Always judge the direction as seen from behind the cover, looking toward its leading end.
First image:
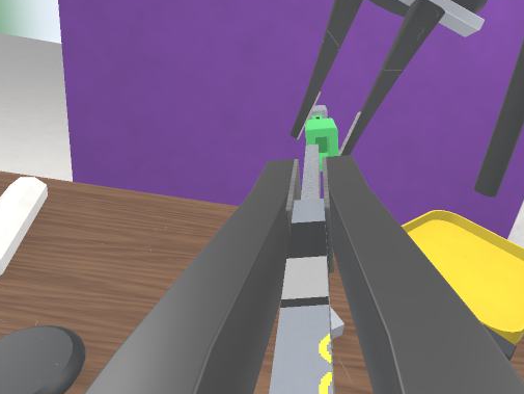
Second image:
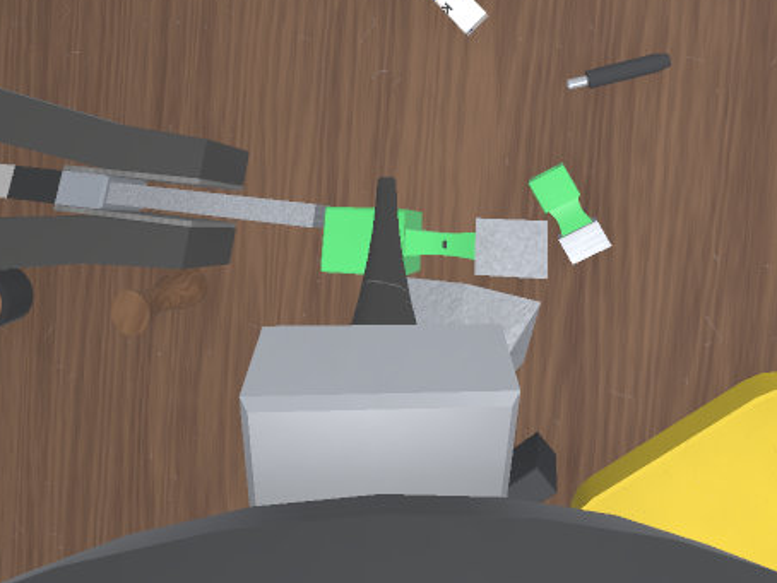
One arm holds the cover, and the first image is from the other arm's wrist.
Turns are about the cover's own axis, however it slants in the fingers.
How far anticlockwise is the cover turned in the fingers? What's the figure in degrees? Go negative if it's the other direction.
-30
